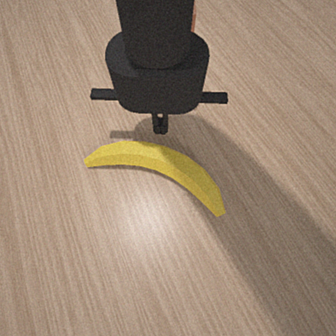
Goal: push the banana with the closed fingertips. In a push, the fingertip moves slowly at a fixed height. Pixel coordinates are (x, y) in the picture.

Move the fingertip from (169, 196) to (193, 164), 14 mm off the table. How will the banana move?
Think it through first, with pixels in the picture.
In the picture, it goes mostly up.
The center of mass is at (158, 164).
The push's line passes right of the center of mass.
Pushing up, right of the center of mass, turns it counterclockwise.
Answer: It slides, and turns counterclockwise by about 25° (seen from above).
